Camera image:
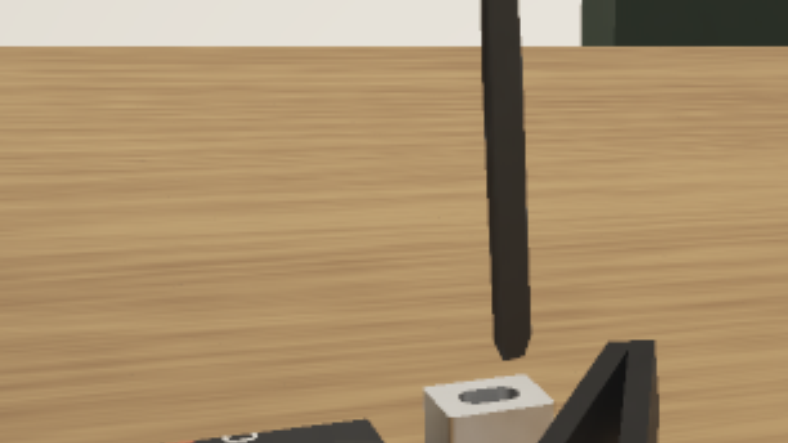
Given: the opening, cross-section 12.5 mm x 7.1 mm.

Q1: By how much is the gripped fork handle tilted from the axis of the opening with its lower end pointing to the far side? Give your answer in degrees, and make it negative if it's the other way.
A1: 1

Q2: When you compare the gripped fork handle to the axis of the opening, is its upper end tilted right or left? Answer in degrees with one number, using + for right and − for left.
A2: -2

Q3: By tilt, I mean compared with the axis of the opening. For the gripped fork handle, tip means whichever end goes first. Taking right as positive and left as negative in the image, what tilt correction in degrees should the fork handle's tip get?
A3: -2°

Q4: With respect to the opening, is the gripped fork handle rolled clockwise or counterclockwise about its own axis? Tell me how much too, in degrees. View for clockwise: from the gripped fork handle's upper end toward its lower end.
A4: Can't tell exactly from this view: somewhere between 6 deg clockwise and 23 deg counterclockwise. A closer look or another angle would help.

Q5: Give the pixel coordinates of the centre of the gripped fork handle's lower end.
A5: x=513, y=357

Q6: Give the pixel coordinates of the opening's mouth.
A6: x=489, y=395

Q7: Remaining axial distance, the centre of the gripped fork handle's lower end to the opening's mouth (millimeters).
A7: 8.6 mm

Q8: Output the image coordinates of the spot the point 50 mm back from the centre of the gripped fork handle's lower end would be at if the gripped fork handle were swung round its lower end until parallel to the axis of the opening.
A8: x=515, y=100

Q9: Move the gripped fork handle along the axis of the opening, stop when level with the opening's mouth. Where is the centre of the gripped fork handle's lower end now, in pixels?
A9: x=513, y=397
